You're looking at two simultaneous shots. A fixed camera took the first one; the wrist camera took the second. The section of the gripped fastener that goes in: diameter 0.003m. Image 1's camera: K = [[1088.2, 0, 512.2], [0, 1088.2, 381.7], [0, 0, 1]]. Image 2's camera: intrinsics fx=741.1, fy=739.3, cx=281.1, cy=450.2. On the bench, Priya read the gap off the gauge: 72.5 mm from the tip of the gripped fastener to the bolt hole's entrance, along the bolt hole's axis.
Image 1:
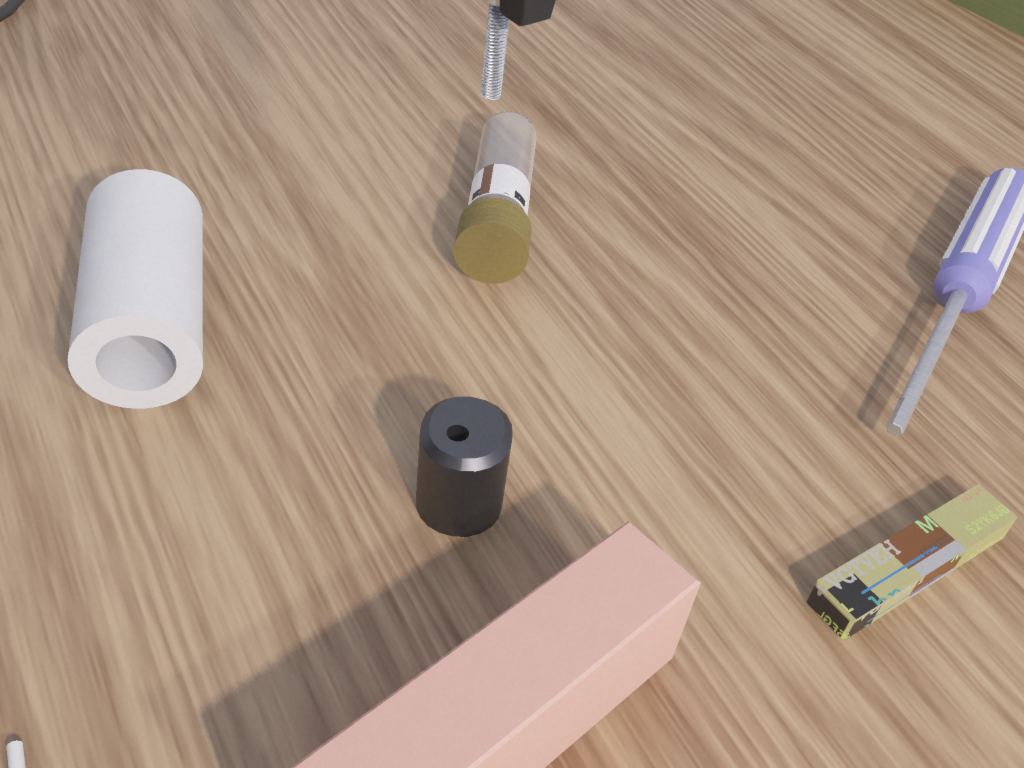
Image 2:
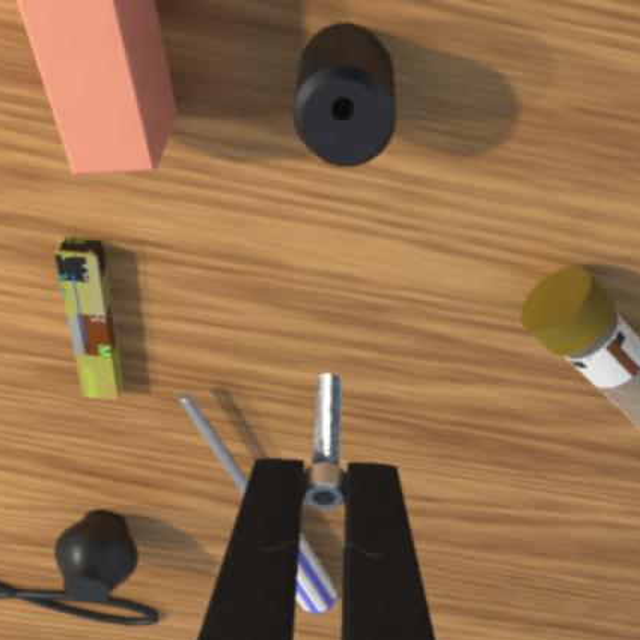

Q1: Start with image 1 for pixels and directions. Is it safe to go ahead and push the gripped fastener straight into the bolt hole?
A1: Yes. It's lined up and straight, so slide it straight in.
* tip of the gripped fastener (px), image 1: [490, 95]
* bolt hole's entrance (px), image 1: [457, 433]
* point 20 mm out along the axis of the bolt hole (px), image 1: [465, 357]
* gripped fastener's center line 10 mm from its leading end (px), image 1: [497, 31]
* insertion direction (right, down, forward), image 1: [-0.10, 0.71, 0.69]
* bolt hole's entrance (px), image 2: [342, 109]
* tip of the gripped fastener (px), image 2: [330, 381]
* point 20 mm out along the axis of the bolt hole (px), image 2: [340, 163]
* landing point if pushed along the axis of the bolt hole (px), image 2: [342, 109]
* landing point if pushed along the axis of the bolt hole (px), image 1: [457, 433]
